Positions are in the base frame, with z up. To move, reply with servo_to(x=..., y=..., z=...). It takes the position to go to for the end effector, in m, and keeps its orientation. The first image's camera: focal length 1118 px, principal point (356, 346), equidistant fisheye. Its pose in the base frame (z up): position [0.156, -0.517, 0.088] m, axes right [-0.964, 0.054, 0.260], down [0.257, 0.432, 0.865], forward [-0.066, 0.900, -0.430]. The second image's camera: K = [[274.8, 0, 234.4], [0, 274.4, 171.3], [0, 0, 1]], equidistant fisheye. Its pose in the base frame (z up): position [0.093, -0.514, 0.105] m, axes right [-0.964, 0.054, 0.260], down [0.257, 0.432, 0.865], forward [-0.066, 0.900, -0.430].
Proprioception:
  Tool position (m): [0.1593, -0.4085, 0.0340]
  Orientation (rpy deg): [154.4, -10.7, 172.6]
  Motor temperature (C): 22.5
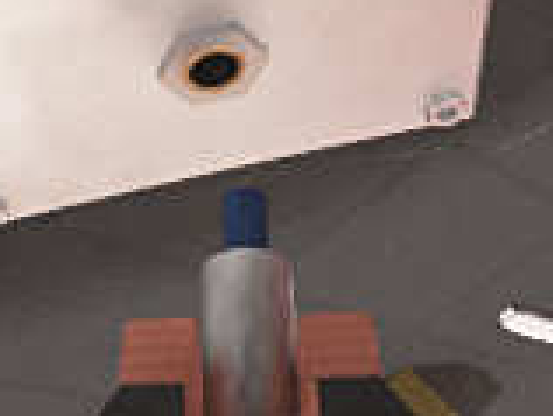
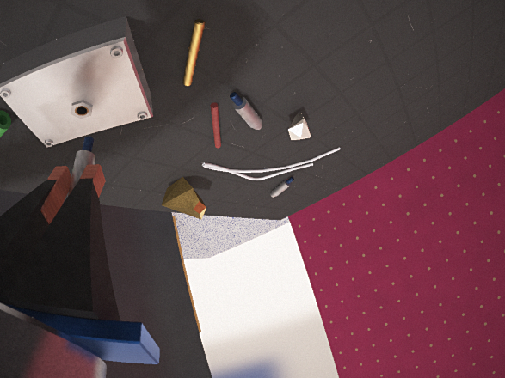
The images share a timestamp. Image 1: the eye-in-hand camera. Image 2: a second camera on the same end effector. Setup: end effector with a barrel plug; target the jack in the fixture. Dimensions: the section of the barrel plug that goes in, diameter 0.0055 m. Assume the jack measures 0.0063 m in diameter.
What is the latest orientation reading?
[154.4, -10.7, 172.6]

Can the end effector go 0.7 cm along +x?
servo_to(x=0.1663, y=-0.4085, z=0.0340)

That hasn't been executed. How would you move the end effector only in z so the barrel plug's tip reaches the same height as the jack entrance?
servo_to(x=0.1593, y=-0.4085, z=0.0230)
